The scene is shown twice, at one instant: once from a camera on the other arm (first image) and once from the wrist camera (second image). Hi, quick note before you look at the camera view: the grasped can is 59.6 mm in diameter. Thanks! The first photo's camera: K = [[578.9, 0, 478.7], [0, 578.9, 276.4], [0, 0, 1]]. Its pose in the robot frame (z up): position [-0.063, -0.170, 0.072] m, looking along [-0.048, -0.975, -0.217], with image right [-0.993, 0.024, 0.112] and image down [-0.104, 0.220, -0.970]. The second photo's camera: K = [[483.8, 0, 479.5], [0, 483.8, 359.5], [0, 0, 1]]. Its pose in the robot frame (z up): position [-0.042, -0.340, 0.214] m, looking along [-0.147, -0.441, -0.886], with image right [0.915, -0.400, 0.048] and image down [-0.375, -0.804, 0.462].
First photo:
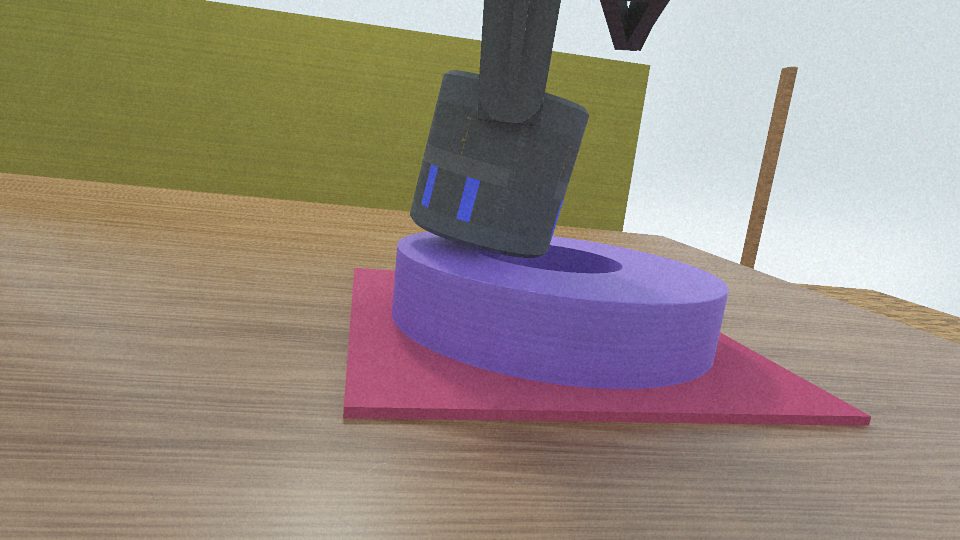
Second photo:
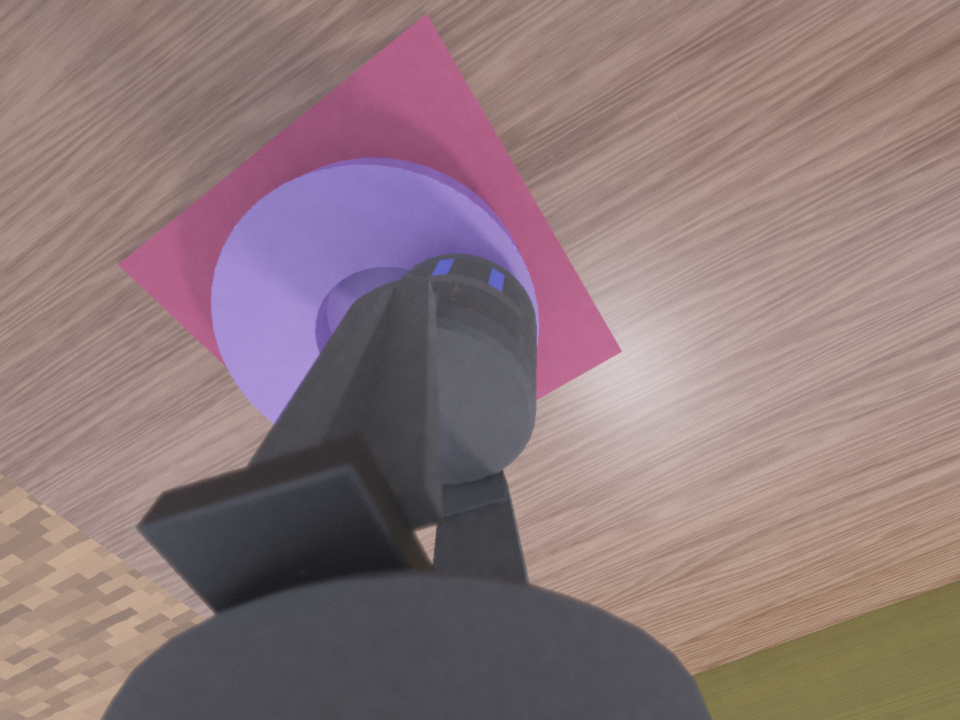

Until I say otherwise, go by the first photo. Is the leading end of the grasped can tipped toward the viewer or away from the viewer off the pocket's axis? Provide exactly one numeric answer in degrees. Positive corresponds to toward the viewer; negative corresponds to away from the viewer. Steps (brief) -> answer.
If it were straight, the grasped can would be seen about 82° from end-on
It's seen about 80° from end-on
Its rear end leans 82 - 80 = 2° toward the viewer, so its leading end points away from the viewer
Final answer: -2

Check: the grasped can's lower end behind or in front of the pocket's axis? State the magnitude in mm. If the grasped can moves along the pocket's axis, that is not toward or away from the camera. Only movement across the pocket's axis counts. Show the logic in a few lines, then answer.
The first photo: leading end at x=477, y=235, pocket at x=547, y=255
The second photo: leading end at x=461, y=325, pocket at x=391, y=339
Let g be the gap along the axis, d the offset away from the first photo's camera, and s the offset to the right in the first photo
s ≈ -30.0 mm
In the first photo it looks 4.3 mm out along the axis: 0.99 g + 0.17 d + 0.01 s = 4.3
In the second photo it looks -12.8 mm out along the axis: 0.44 g + 0.73 d + 0.53 s = -12.8
Solving: g = 4.4 mm, d = 1.6 mm
Final answer: behind, 1.6 mm

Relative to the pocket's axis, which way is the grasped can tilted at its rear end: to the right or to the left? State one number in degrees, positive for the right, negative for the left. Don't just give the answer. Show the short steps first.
Leading end at x=477, y=235
30 mm back along its center line: x=497, y=165
If it were straight, that would be at x=486, y=163
The difference has a component of 11.4 px to the right
At about 2.44 px/mm, that's 11.4 / 2.44 = 4.7 mm
Its rear end leans asin(4.7 / 30) = 9° that way, so its leading end points to the left
Final answer: +9

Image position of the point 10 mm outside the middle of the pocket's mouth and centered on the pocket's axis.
x=551, y=232

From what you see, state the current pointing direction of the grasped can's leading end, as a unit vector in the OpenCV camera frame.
[-0.26, 0.94, 0.24]

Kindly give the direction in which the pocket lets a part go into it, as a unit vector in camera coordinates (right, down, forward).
[-0.11, 0.97, 0.22]

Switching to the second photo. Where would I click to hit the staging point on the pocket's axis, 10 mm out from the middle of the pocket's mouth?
x=388, y=350

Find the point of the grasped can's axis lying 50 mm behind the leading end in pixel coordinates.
x=439, y=393

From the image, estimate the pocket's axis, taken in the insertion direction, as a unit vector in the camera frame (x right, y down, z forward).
[-0.05, -0.46, 0.89]

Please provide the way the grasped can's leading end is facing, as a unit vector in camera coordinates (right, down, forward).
[0.11, -0.49, 0.87]

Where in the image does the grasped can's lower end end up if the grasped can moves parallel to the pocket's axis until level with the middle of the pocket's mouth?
x=461, y=320

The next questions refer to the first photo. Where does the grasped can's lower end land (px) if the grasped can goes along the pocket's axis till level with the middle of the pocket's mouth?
x=476, y=246
